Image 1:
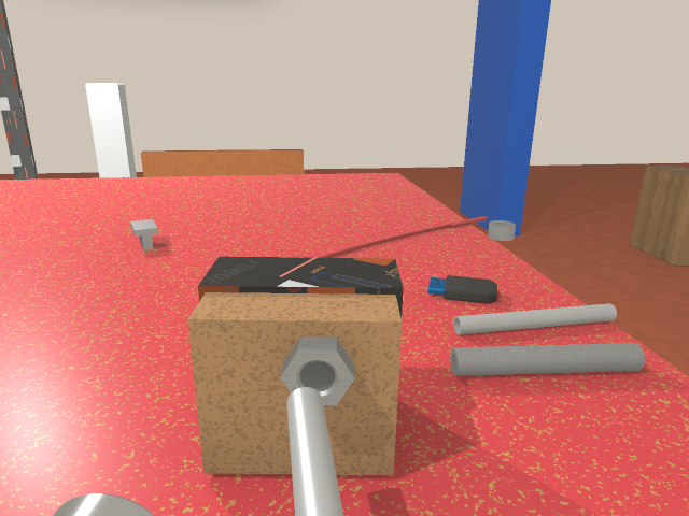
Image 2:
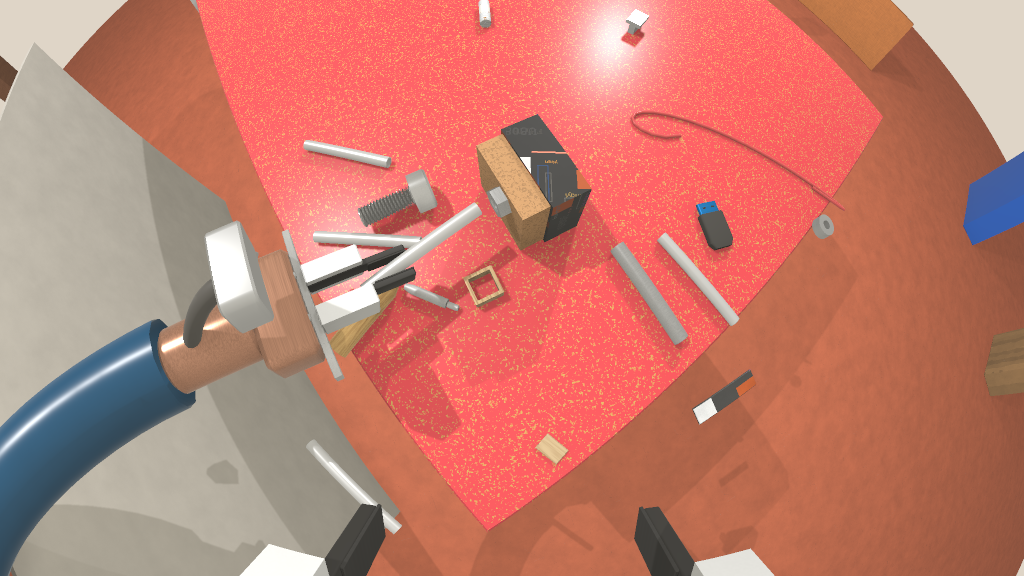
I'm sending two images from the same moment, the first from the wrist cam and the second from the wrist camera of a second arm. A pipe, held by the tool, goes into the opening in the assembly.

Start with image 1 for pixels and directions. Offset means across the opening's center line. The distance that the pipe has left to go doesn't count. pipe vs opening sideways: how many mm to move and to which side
3.4 mm, right

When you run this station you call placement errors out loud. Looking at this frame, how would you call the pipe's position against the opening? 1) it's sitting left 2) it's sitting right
1

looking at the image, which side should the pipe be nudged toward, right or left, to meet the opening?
right

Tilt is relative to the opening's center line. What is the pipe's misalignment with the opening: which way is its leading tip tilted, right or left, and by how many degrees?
Left, 9 degrees

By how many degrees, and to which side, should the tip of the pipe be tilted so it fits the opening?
9° to the right

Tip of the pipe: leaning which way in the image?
Left

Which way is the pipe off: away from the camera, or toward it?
away
